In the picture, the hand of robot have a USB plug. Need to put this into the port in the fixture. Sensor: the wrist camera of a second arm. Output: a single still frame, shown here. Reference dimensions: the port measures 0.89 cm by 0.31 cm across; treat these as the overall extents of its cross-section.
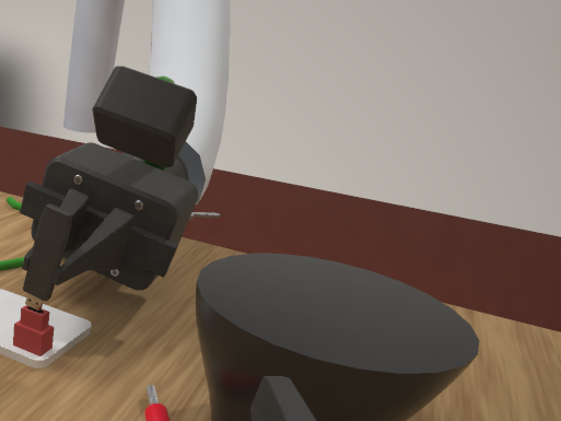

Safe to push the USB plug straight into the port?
No. Tilt the USB plug's rear end 9° left and 6° away from the camera, pivoting on its tip. Turn it 7° clockwise, as seen from its rear end. Shift the USB plug 1.2 mm right and 1.2 mm toward the camera. Then slide it straight in.
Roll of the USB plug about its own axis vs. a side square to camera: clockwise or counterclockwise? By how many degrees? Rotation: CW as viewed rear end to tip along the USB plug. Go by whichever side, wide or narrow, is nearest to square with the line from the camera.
Unclear from this view: probably between 28° clockwise and 1° counterclockwise. I'd look again from closer, or from another side.
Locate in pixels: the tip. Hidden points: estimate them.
x=33, y=306
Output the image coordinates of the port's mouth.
x=35, y=309
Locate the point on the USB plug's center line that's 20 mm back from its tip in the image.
x=43, y=269
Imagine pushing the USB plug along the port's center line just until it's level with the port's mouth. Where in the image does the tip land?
x=32, y=308
